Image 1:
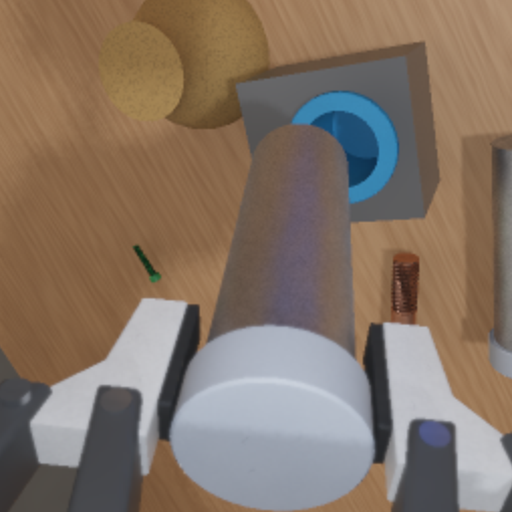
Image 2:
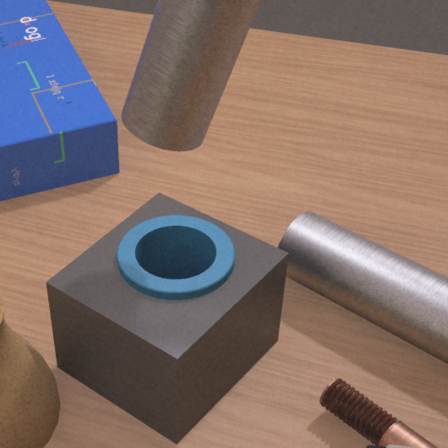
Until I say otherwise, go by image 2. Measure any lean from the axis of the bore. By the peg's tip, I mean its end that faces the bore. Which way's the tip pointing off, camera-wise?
Toward the camera.
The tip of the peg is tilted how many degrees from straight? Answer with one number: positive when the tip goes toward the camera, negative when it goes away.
+3°
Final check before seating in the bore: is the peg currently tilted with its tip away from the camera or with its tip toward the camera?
It is tilted with its tip 3° toward the camera.
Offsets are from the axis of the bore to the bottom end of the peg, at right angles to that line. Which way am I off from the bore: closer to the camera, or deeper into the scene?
Deeper into the scene.
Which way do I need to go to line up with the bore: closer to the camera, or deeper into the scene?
Closer to the camera.
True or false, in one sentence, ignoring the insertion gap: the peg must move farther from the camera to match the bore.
False, it must not move farther from the camera.
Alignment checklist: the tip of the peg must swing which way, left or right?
right
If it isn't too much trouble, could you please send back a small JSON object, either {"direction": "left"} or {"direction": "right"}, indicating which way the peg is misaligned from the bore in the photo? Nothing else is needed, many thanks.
{"direction": "left"}
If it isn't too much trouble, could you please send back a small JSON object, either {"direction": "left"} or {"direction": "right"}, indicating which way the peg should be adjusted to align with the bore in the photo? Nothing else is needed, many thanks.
{"direction": "right"}
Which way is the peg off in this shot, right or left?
It's off to the left.
